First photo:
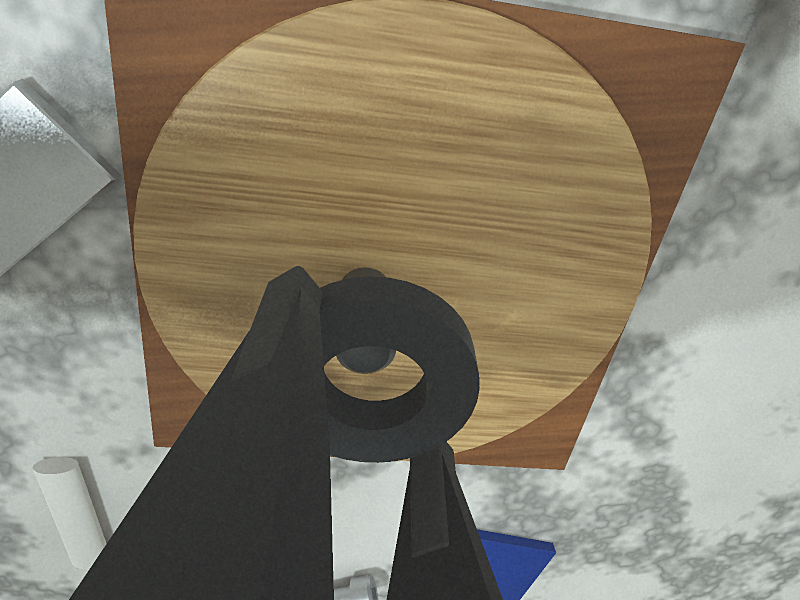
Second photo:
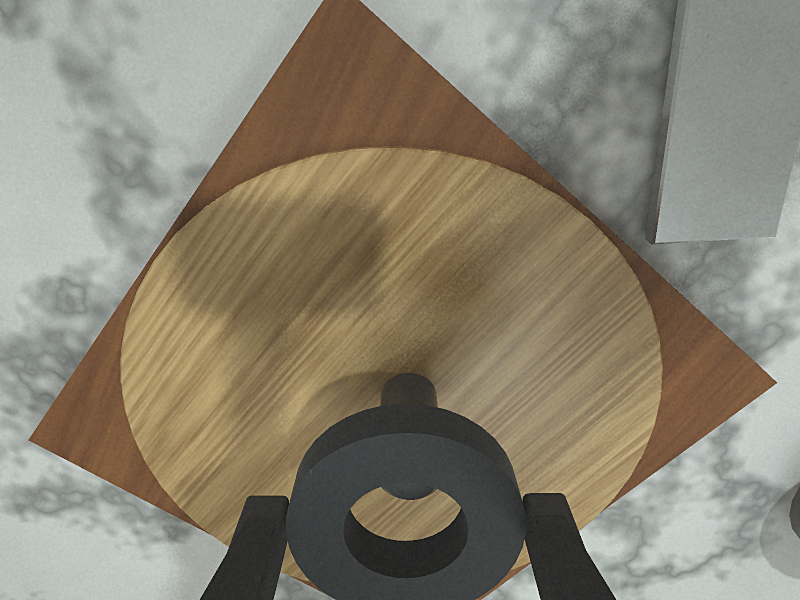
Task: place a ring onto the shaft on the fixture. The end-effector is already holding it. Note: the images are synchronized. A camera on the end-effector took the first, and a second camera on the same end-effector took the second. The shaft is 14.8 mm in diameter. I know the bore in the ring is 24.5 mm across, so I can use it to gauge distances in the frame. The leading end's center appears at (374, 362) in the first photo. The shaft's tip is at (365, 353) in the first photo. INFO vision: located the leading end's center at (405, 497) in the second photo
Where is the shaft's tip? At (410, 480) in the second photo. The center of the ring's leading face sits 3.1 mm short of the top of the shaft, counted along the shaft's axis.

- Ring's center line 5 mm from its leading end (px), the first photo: (373, 376)
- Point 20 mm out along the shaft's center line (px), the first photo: (366, 411)
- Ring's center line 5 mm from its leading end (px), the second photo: (405, 514)
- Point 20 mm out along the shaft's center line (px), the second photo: (412, 561)
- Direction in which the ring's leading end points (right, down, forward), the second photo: [0.00, -0.38, 0.92]
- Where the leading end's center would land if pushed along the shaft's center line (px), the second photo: (405, 486)
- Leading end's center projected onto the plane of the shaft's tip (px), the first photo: (373, 354)
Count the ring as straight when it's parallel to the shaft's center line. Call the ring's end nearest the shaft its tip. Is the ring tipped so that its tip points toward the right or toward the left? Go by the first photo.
Its tip points toward the right.
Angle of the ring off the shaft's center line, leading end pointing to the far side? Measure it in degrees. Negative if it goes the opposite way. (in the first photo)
-2
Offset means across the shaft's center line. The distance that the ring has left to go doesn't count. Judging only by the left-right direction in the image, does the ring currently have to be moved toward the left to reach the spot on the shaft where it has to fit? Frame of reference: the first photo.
Yes
